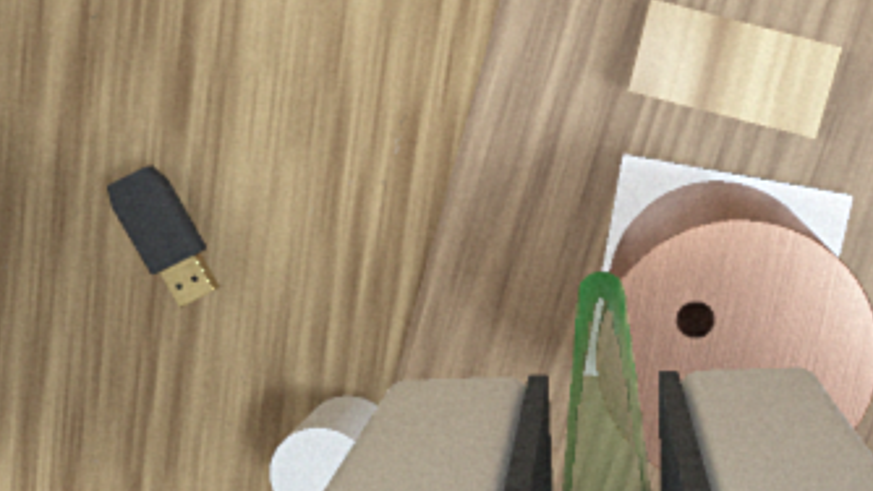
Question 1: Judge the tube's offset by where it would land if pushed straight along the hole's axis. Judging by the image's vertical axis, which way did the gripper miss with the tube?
Up
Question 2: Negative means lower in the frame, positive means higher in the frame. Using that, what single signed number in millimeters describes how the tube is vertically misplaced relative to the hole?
+16.7 mm
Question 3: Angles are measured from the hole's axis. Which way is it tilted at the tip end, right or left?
left
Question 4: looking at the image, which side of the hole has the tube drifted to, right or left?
left
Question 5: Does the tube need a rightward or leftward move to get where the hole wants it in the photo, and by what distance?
Rightward, 18.4 mm
